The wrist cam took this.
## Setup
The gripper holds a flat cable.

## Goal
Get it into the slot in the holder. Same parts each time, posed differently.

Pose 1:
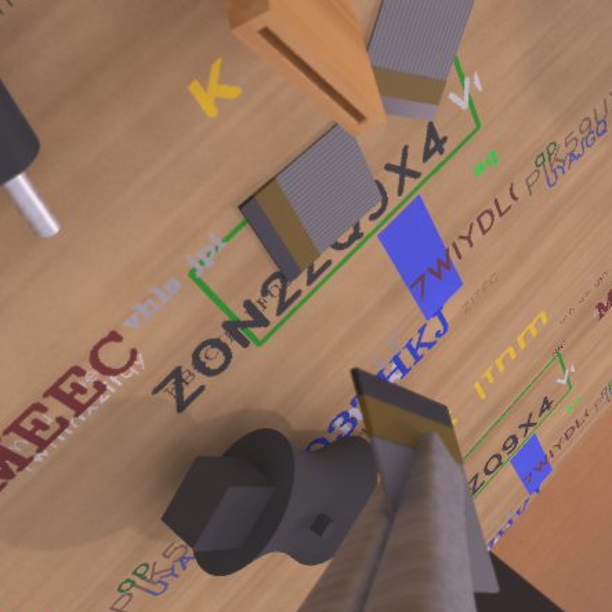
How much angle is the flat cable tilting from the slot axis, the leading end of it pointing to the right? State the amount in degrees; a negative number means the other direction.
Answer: 0.0
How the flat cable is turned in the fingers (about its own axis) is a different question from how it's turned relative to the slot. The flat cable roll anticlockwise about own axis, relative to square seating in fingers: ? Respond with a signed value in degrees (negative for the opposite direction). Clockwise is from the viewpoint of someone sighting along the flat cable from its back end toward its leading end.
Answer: 0.0
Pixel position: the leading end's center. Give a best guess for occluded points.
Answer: x=403, y=389

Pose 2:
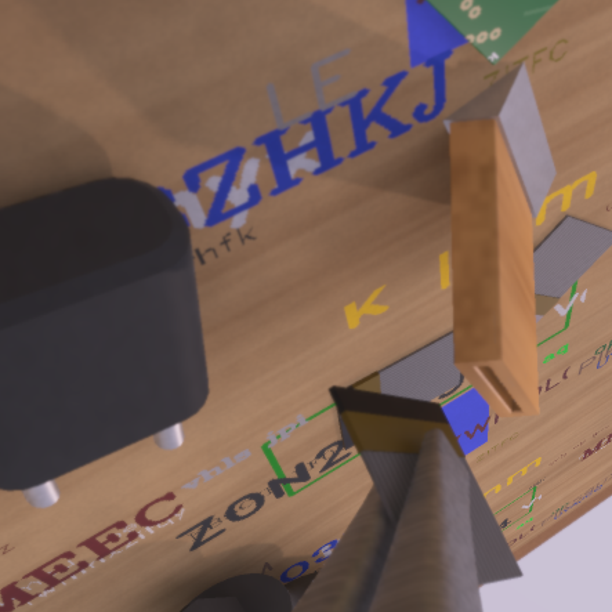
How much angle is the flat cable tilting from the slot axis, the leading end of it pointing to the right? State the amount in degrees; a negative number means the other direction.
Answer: -23.8
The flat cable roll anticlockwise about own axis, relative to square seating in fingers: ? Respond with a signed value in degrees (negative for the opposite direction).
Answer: 5.7
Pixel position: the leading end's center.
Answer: x=388, y=396

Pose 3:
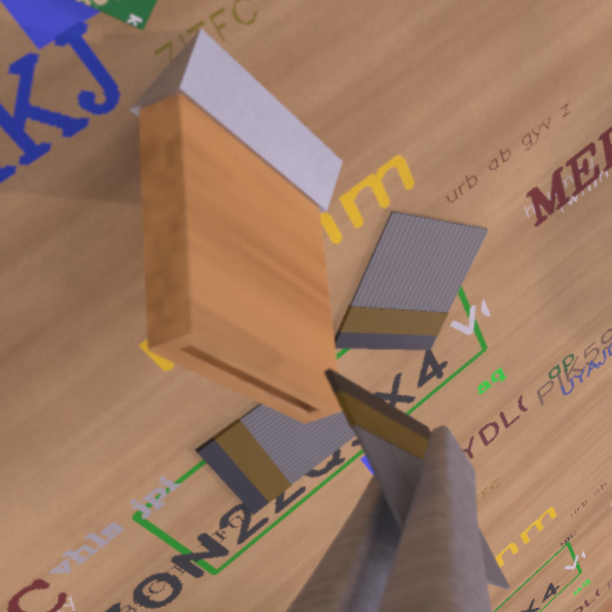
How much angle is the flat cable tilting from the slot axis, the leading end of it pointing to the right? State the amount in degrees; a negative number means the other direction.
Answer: -15.3
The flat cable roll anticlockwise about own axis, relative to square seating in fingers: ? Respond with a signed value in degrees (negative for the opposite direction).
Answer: -0.2
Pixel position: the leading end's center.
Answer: x=380, y=401

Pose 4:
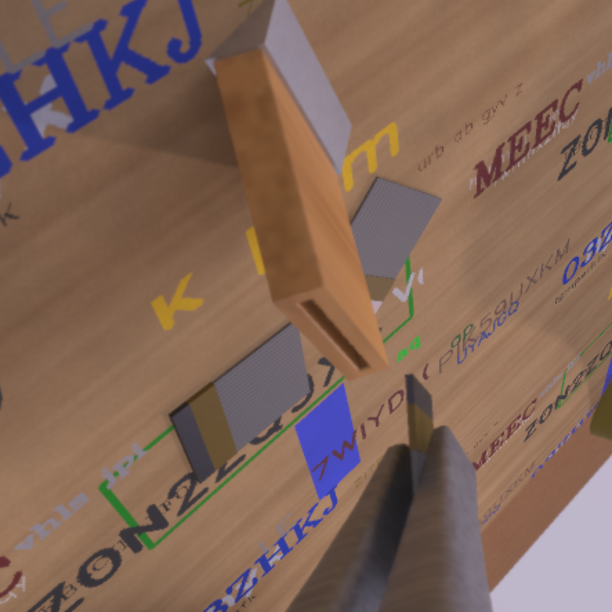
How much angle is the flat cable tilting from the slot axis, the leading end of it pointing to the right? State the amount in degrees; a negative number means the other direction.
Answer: 11.7
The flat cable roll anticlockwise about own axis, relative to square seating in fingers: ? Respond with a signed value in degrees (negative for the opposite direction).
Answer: -19.3
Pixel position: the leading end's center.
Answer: x=419, y=386

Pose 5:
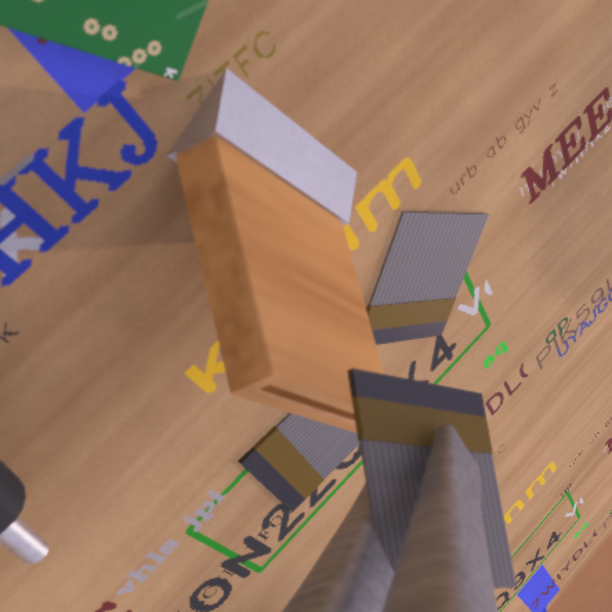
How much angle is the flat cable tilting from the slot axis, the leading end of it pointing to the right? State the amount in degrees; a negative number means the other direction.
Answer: 5.6
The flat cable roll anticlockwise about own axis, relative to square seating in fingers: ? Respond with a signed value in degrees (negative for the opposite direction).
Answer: 15.1
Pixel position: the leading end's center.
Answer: x=420, y=382

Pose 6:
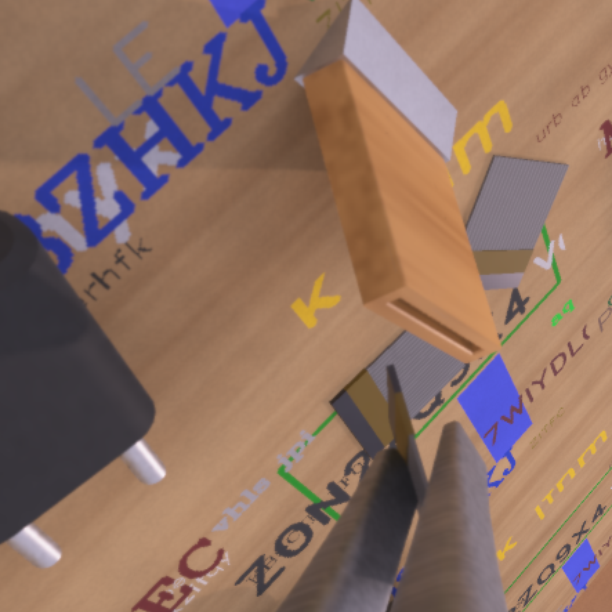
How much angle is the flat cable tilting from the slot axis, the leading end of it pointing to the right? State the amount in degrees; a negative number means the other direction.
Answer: -1.4
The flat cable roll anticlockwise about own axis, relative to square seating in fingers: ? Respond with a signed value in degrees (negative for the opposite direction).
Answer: -28.4
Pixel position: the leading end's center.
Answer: x=390, y=394

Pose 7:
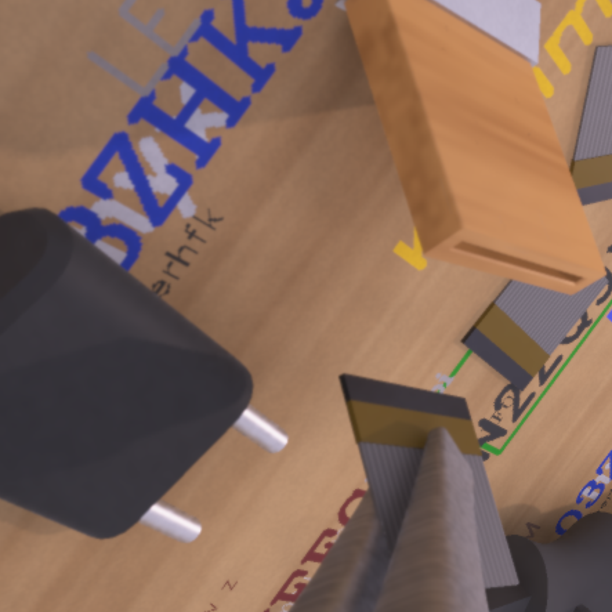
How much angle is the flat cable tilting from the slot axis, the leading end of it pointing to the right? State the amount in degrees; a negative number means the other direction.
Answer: 1.0
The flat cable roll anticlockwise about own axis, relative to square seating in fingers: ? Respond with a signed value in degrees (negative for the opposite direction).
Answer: 11.6
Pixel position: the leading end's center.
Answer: x=407, y=387

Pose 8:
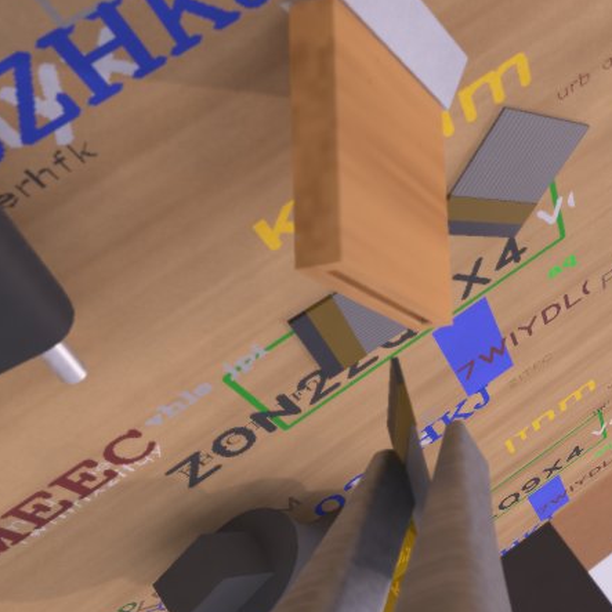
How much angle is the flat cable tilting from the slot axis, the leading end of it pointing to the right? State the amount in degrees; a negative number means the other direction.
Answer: -12.0
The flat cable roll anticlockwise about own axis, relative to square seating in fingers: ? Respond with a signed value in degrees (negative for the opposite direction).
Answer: -31.2
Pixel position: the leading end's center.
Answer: x=391, y=394
